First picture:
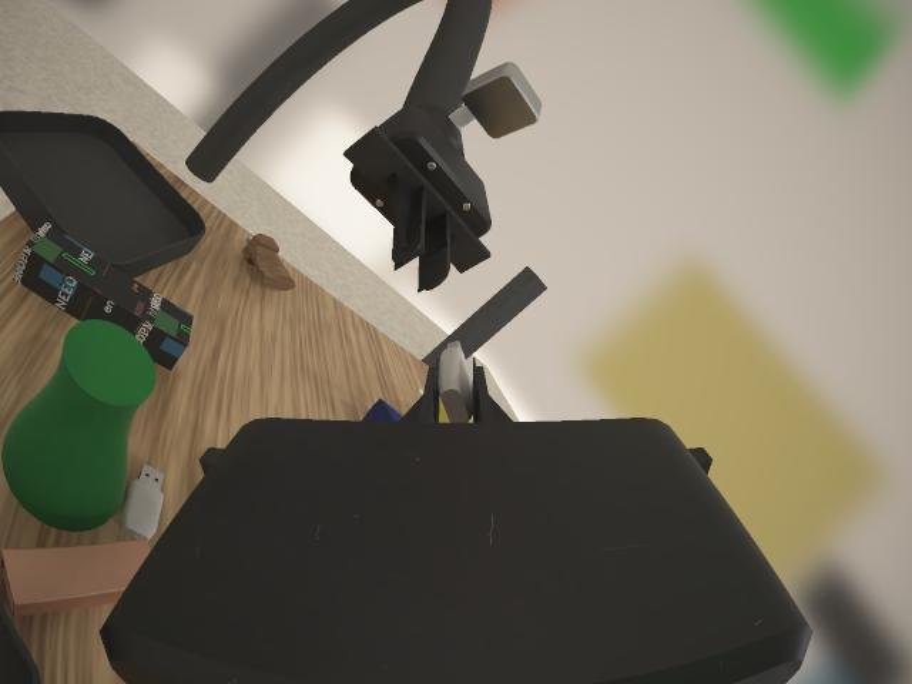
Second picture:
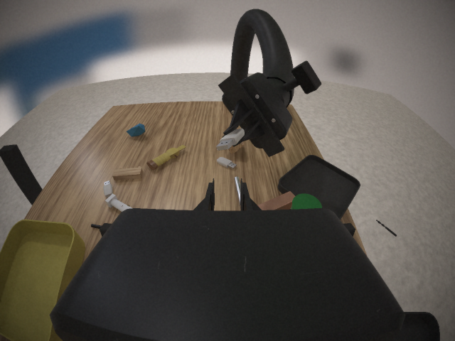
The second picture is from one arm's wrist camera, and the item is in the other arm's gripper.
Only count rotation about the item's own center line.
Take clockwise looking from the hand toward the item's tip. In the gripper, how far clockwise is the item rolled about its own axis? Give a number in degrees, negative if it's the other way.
-18

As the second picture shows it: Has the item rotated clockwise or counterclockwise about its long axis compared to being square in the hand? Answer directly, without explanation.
Clockwise
